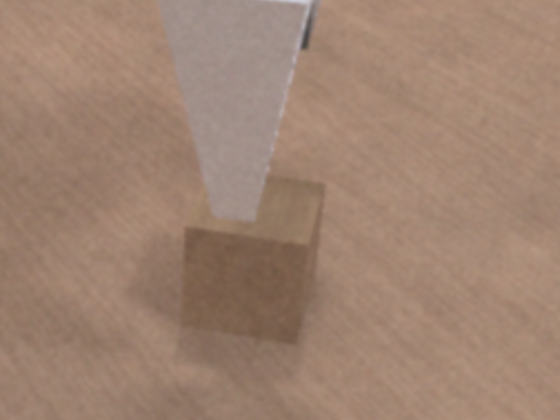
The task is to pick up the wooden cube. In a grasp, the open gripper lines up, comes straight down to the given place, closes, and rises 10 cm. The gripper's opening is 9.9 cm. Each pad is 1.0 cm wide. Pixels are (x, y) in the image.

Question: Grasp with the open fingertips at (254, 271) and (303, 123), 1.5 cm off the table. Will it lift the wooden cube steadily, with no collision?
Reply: No
